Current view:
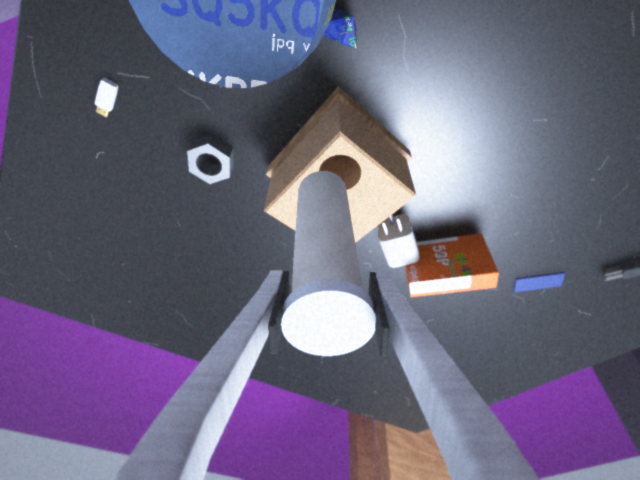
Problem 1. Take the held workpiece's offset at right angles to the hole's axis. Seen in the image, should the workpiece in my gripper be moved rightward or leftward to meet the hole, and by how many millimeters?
Rightward, 10.4 mm

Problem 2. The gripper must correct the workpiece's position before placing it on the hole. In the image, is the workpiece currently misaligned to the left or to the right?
To the left

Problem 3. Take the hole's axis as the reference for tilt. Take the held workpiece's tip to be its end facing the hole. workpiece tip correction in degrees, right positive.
3

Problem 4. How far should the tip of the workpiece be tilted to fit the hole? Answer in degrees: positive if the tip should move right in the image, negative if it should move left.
+3°

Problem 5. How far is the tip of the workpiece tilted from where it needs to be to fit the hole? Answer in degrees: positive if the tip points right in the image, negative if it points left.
-3°

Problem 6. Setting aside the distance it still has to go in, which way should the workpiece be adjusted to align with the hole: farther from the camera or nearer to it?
Farther

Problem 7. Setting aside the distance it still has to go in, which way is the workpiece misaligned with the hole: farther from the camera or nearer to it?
Nearer

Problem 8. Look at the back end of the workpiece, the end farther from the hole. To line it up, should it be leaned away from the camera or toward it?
Away

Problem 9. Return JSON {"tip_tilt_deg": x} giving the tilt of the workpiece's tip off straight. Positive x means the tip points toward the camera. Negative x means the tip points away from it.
{"tip_tilt_deg": -8}
